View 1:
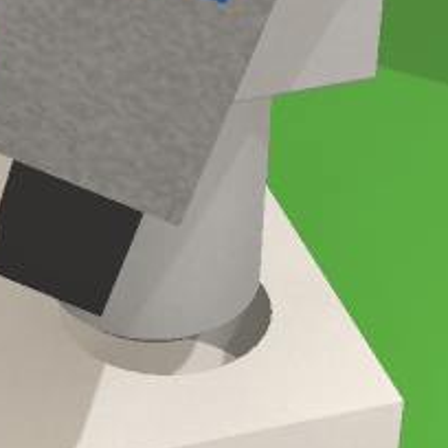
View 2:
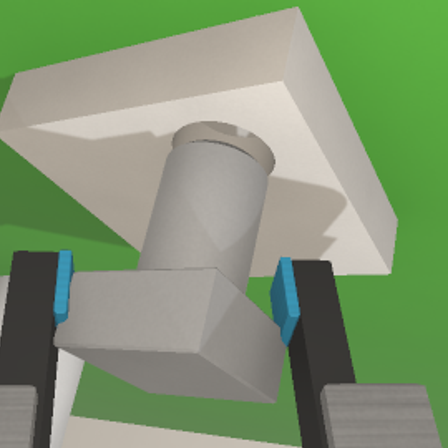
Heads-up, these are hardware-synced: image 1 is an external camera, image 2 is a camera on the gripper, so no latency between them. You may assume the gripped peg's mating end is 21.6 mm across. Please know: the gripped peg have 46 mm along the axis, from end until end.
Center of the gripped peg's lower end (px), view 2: [219, 165]
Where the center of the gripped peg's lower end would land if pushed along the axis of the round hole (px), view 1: [152, 303]
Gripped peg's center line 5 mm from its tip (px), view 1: [154, 249]
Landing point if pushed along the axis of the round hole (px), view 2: [220, 158]
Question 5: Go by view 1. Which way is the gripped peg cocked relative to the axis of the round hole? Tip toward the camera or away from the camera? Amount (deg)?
0.0°
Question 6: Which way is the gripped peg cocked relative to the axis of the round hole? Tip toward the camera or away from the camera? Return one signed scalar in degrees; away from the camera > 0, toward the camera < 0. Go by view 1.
0.0
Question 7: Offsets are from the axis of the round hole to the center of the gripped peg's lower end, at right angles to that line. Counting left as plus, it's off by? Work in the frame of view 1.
1 mm
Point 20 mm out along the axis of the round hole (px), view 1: [170, 144]
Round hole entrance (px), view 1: [165, 308]
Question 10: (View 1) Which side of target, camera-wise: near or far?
Far.
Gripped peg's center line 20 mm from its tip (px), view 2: [198, 251]
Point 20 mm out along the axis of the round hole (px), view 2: [203, 240]
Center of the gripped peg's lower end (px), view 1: [153, 288]
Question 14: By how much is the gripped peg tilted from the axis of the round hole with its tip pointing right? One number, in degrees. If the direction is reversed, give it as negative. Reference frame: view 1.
0.1
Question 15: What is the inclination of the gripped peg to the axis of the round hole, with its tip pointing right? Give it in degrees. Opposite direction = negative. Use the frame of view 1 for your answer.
0.1
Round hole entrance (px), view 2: [223, 154]
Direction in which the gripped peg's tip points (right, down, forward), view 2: [0.19, -0.93, 0.32]
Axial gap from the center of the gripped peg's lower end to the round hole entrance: 2 mm
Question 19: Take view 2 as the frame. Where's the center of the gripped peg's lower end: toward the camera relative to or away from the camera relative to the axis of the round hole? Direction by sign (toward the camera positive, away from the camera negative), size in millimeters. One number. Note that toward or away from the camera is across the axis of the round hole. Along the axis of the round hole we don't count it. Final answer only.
-1
